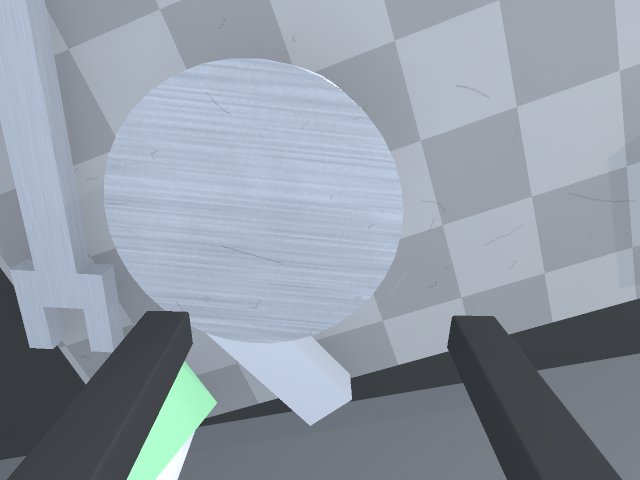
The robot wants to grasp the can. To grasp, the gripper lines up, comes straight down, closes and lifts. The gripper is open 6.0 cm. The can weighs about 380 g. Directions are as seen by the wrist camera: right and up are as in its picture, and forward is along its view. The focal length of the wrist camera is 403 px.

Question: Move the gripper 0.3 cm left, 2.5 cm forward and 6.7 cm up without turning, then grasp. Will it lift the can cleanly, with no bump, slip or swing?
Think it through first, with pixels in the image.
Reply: Open fingertips: (207, 81) and (412, 83)
Their height above the table: 7.8 cm
Way in: a finger hits the can at (169, 105).
Answer: No.
